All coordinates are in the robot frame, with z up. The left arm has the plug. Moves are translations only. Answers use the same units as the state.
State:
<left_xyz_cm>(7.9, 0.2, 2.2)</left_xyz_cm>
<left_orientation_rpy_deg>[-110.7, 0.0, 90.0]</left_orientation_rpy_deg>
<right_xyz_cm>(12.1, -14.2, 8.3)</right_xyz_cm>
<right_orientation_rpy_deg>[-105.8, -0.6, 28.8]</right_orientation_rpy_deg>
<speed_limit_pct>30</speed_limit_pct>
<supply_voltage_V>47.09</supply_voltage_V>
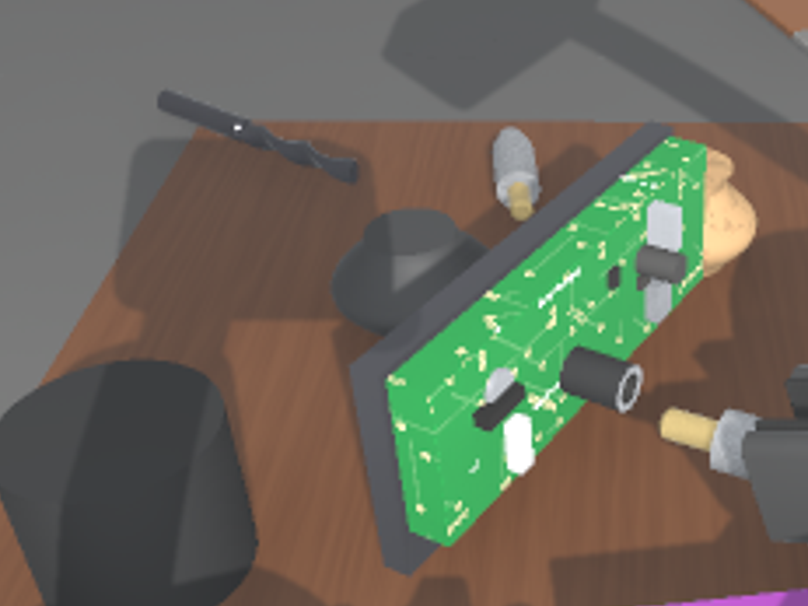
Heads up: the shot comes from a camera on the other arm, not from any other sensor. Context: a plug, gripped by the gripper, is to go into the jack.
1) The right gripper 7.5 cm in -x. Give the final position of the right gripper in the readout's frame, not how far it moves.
(4.6, -14.2, 8.3)
